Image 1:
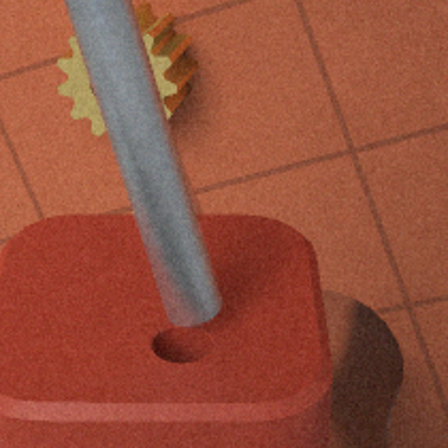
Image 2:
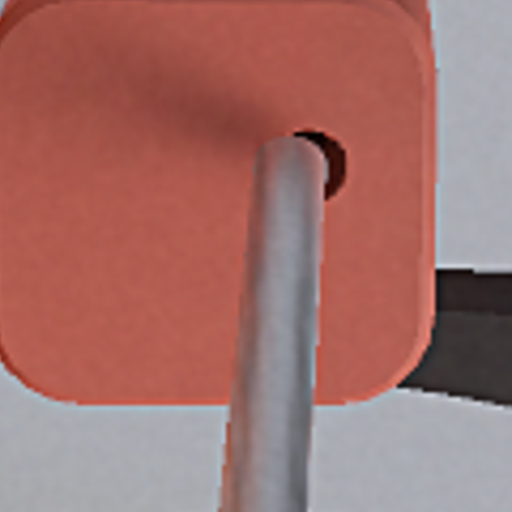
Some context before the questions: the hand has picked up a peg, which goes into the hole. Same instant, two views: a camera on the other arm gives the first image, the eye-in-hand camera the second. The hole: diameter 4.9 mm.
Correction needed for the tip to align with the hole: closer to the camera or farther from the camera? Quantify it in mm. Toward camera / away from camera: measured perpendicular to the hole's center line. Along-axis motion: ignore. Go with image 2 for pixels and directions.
farther, 1 mm
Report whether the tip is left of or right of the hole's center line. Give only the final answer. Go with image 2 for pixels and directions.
left
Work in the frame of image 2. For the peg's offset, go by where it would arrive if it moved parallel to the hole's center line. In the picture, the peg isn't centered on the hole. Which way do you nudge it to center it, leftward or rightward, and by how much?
Rightward, 1 mm
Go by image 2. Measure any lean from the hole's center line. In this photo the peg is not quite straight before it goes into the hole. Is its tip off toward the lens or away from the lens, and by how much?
Toward the lens, 15°
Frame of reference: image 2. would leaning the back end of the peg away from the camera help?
no
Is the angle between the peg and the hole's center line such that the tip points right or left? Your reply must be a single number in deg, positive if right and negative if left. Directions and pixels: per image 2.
0
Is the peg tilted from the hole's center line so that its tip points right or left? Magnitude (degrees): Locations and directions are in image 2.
0°
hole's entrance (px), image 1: (182, 343)
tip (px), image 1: (197, 316)
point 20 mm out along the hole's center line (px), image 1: (180, 122)
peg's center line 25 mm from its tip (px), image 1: (110, 39)
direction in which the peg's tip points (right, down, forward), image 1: [0.26, 0.88, 0.39]
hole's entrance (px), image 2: (308, 167)
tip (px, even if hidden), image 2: (290, 158)
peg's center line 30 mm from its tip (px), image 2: (265, 485)
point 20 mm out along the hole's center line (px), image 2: (302, 290)
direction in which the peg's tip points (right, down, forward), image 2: [0.00, -0.45, 0.89]
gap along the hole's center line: 2 mm
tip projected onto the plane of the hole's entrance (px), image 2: (290, 148)
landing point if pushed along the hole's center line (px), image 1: (197, 334)
